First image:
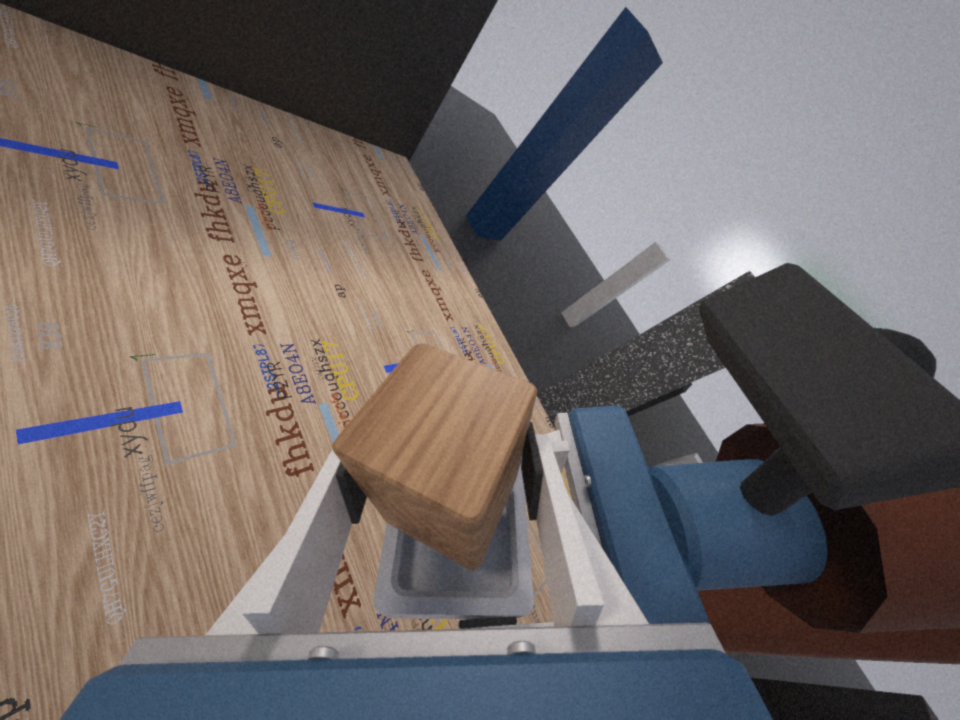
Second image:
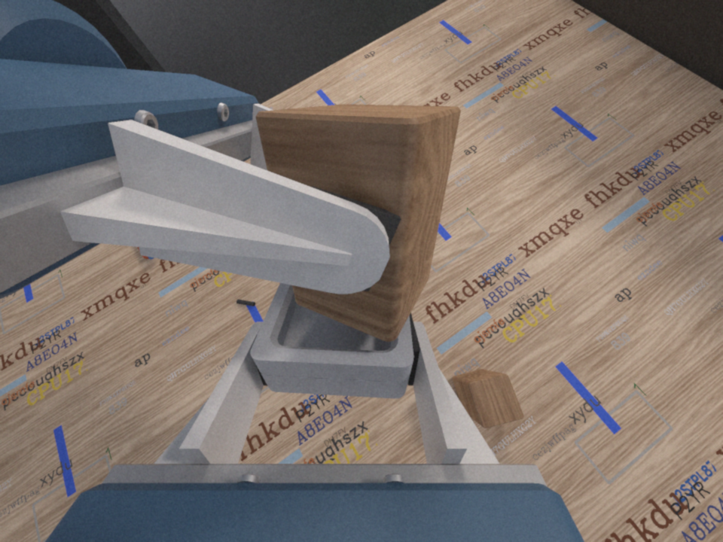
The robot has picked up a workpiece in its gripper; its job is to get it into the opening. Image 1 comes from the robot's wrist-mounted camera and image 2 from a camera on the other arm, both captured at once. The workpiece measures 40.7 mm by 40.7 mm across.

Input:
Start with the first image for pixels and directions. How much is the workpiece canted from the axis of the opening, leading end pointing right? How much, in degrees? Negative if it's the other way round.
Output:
5
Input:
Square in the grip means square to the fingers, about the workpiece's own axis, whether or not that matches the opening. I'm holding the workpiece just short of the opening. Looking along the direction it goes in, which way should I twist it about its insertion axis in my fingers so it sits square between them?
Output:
Counterclockwise
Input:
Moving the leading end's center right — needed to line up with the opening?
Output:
yes
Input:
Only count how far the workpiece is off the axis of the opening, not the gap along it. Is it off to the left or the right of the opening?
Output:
left
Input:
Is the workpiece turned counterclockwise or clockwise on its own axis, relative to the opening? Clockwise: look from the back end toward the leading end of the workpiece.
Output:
clockwise
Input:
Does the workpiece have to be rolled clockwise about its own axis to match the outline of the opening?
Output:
no
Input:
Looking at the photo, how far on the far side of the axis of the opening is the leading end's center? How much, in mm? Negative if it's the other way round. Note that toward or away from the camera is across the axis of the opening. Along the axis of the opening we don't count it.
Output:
10.2
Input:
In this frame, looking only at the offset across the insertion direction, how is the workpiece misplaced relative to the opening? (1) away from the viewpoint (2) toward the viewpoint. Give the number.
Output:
1
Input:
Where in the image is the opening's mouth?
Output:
(458, 525)
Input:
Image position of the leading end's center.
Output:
(453, 494)
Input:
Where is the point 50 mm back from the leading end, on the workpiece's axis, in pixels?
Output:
(444, 433)
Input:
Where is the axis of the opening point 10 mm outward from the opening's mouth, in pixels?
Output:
(459, 518)
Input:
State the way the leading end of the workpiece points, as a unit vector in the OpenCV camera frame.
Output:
[-0.01, 0.65, 0.76]
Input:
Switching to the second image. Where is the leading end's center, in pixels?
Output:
(365, 289)
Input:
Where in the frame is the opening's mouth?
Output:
(339, 300)
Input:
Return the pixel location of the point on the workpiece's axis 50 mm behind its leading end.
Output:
(366, 153)
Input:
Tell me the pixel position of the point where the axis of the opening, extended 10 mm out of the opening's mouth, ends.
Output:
(338, 282)
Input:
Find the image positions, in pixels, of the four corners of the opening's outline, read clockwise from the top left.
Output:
(301, 266), (389, 269), (392, 348), (273, 342)
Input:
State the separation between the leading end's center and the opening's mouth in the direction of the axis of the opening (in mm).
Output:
4.5 mm
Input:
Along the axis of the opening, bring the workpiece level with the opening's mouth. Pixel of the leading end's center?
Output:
(365, 296)
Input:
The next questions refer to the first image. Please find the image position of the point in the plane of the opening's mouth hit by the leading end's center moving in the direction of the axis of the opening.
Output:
(453, 498)
